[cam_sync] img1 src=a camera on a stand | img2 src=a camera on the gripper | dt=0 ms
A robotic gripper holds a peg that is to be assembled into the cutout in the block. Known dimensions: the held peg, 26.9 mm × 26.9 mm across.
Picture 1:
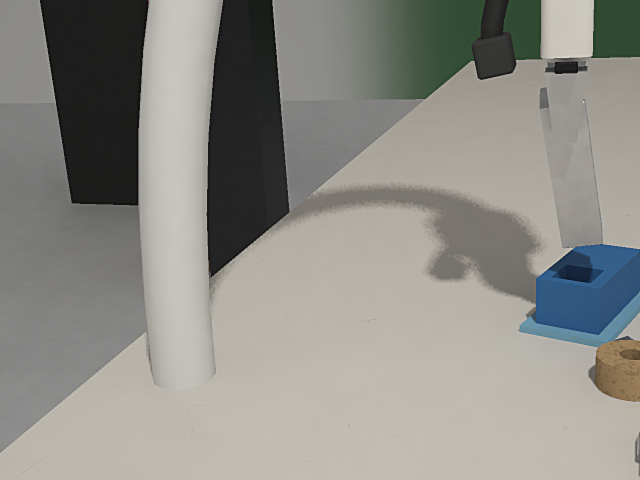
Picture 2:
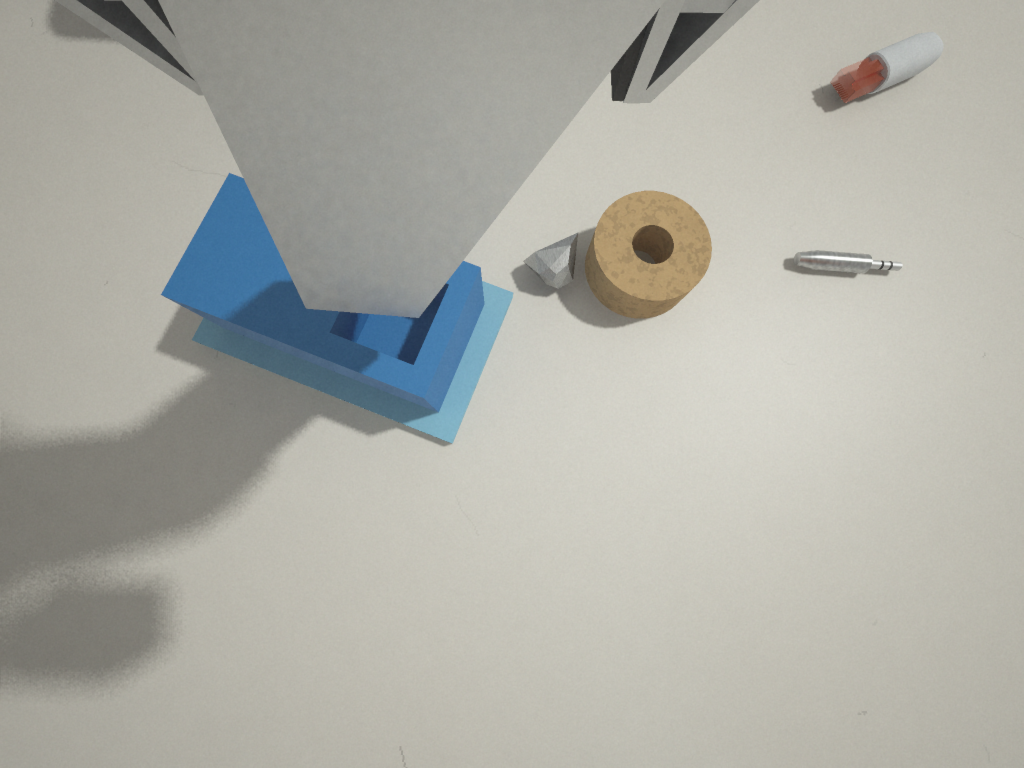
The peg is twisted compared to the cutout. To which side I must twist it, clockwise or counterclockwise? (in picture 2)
Clockwise

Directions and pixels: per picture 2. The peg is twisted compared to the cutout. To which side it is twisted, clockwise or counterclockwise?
Counterclockwise

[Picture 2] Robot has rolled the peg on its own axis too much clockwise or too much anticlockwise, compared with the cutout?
anticlockwise

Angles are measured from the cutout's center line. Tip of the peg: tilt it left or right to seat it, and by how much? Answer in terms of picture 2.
Right by 17°

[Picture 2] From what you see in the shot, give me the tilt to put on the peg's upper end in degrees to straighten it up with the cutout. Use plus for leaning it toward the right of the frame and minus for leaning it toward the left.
-17°

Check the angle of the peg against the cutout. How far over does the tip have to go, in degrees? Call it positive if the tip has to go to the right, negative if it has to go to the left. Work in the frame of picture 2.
+17°

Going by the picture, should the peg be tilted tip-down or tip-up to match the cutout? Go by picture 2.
tip-down

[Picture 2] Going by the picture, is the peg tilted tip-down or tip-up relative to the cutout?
tip-up

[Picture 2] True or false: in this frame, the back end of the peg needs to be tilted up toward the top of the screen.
True

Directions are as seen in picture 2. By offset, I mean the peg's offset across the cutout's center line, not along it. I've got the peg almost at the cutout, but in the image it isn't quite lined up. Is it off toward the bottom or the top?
top
